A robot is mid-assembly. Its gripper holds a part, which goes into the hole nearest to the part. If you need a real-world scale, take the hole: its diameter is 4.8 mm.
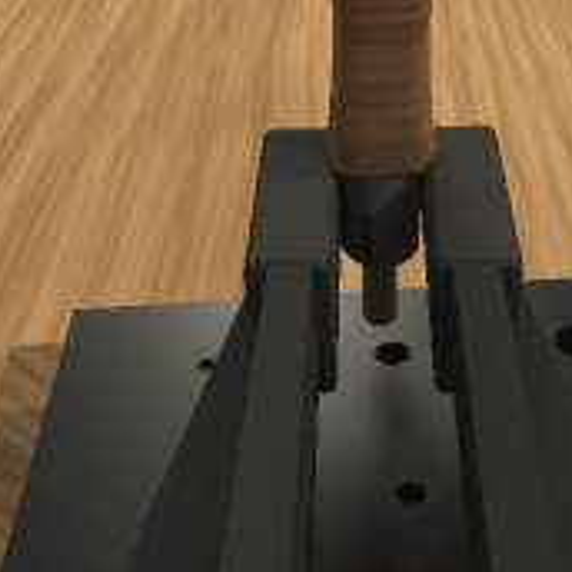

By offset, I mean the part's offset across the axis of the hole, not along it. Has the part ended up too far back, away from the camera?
Yes
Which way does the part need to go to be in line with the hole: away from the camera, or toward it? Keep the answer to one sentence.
It needs to go toward the camera.
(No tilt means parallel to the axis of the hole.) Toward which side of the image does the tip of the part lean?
Left
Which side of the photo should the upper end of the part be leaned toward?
The left.
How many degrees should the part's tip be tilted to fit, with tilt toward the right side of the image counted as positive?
2.7°
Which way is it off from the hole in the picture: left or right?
Left
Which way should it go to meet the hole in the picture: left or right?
Right
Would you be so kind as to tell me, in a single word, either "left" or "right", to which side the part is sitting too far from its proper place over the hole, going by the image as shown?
left
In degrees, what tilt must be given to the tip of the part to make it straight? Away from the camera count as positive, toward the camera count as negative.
-4.6°
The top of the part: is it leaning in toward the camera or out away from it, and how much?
In toward the camera, 4.6 degrees
